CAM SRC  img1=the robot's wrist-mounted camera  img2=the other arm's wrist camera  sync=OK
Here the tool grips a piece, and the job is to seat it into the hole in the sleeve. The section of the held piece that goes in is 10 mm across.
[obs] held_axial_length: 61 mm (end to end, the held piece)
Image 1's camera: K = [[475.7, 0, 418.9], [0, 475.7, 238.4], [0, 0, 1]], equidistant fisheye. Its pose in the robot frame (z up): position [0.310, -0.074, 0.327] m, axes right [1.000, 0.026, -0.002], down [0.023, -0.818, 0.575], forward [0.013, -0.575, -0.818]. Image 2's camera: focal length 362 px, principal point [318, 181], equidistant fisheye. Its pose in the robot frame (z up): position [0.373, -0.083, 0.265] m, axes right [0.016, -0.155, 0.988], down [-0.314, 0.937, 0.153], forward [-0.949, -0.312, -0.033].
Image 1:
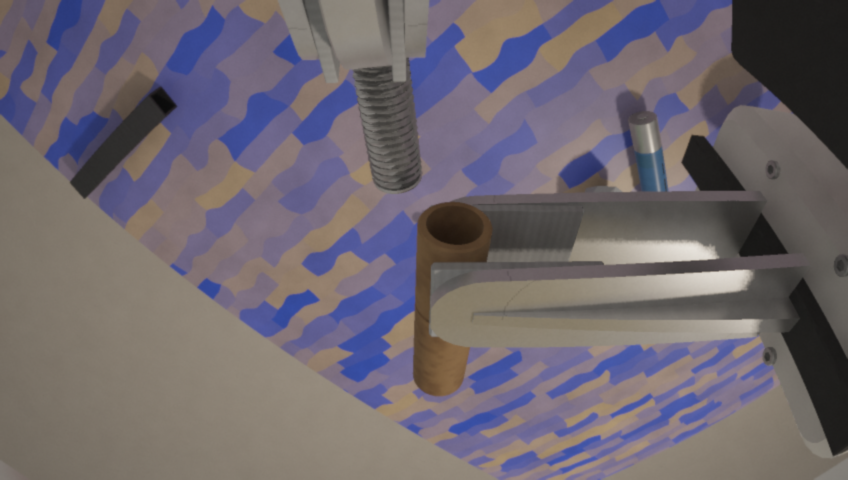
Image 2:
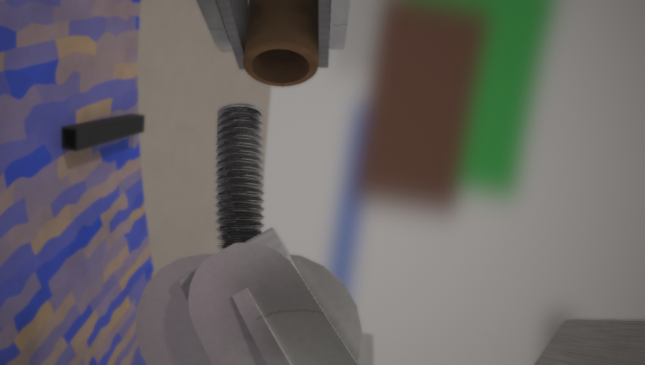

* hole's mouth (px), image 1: [455, 224]
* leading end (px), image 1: [397, 178]
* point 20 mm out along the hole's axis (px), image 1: [464, 132]
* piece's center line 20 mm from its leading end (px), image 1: [384, 89]
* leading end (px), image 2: [240, 111]
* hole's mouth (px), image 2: [280, 67]
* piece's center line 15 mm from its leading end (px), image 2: [239, 181]
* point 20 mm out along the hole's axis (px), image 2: [275, 167]
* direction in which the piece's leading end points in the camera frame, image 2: [-0.05, -0.98, 0.20]
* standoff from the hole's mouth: 3.3 mm
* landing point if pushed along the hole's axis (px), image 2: [241, 98]
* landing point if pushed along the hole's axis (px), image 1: [397, 191]

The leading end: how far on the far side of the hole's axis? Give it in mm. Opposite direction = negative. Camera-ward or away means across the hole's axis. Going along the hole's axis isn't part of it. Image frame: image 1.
+8.9

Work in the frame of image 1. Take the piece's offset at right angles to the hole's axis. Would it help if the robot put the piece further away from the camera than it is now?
No

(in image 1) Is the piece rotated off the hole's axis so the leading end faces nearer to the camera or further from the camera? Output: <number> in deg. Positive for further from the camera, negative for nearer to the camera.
+3

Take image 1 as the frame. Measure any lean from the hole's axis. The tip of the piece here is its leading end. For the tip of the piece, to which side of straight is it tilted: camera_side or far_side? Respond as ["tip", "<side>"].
["tip", "far_side"]

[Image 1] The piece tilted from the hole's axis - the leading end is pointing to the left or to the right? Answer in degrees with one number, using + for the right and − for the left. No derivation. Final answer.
+6

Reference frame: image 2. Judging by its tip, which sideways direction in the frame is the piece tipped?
Left

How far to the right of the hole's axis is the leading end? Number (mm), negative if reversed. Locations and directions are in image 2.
-7.2

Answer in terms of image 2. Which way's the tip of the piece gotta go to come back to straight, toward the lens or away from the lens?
Away
